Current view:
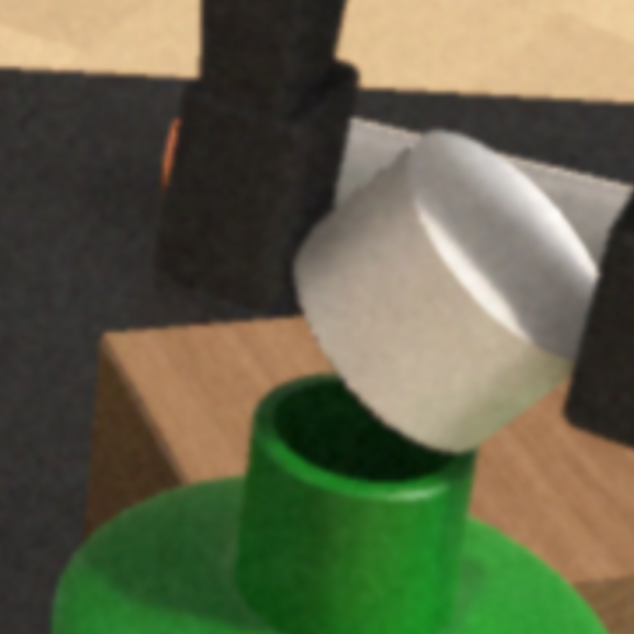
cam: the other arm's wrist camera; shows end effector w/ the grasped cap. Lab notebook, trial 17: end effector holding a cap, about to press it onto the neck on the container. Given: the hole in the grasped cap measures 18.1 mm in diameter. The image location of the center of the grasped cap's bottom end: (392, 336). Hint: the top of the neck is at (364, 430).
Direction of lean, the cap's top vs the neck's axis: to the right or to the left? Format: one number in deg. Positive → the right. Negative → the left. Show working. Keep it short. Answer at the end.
Lower end at (392, 336)
10 mm back along its center line: (481, 266)
If it were straight, that would be at (408, 224)
The difference has a component of 78.0 px to the right
At about 13.24 px/mm, that's 78.0 / 13.24 = 5.9 mm
Its top leans asin(5.9 / 10) = 36° that way, so its lower end points to the left
Final answer: 36
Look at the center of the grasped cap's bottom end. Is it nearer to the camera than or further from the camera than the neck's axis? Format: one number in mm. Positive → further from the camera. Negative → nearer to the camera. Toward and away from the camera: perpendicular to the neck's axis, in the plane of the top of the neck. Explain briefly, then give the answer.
Lower end at (392, 336), neck at (364, 430)
Gap along the axis ≈ 6.2 mm
Pushed straight on, it lands at (383, 403)
Its miss has a component of 29.0 px further from the camera
Scale that way ≈ 6.71 px/mm
Offset = 29.0 / 6.71 = 4.3 mm
Final answer: 4.3
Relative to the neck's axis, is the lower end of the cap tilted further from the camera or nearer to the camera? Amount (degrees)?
7° further
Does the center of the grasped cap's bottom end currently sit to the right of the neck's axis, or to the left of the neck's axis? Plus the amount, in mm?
1.2 mm right
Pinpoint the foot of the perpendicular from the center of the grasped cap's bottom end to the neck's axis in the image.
(373, 361)
